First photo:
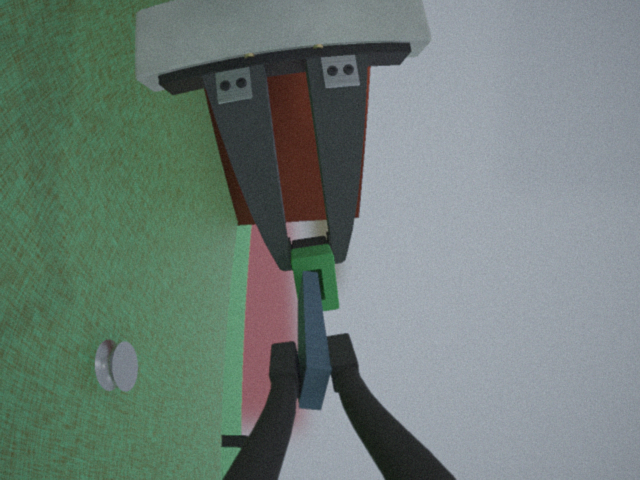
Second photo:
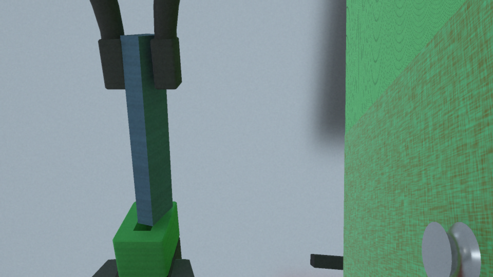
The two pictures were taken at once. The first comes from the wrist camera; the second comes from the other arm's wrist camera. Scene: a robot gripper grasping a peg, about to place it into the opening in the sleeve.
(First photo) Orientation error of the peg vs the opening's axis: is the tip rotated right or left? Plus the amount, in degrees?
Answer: right, 1 deg
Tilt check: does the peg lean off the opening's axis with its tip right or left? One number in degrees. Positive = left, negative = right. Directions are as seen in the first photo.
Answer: -1
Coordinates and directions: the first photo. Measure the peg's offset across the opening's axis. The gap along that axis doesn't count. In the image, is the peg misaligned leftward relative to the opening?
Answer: Yes
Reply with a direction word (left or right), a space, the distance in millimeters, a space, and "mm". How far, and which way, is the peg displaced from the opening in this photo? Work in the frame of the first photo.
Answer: left 4.0 mm
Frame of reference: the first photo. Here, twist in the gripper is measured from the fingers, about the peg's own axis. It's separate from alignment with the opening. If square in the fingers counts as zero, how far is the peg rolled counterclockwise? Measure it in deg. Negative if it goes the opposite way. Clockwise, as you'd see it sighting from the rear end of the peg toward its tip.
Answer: -17
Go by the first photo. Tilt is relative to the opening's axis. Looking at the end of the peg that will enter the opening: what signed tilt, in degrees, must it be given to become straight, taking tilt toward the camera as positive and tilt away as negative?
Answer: -2°
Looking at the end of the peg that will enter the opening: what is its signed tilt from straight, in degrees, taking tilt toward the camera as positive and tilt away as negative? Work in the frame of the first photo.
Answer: 2°
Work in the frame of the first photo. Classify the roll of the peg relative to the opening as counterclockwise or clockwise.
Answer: clockwise
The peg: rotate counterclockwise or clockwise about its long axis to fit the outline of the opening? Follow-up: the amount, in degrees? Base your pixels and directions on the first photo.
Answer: counterclockwise, 17 deg
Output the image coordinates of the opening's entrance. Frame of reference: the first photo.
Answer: (316, 285)
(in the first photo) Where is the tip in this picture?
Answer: (307, 287)
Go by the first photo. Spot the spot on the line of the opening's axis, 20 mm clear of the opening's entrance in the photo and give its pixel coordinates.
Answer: (319, 304)
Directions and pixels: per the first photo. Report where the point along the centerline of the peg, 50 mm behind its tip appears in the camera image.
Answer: (311, 352)
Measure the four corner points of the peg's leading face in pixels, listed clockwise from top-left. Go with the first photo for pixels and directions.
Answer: (302, 270), (317, 272), (311, 303), (297, 301)
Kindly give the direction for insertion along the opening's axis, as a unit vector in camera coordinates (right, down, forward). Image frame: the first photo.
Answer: [-0.08, -0.24, 0.97]
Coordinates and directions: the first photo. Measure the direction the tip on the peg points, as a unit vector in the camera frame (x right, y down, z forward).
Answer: [-0.06, -0.28, 0.96]
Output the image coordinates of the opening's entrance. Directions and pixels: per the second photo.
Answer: (147, 219)
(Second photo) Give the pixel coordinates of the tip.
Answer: (156, 214)
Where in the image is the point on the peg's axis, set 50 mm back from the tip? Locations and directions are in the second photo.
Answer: (146, 88)
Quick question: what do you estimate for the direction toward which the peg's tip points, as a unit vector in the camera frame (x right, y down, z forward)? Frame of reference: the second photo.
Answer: [-0.02, 0.94, 0.34]
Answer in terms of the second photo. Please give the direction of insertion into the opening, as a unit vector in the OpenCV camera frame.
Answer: [0.00, 0.93, 0.38]
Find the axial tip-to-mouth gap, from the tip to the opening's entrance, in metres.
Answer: 0.0027 m
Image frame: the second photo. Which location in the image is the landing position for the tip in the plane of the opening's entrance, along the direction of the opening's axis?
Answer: (156, 220)
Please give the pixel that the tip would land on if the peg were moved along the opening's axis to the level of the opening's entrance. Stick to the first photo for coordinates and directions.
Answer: (307, 285)
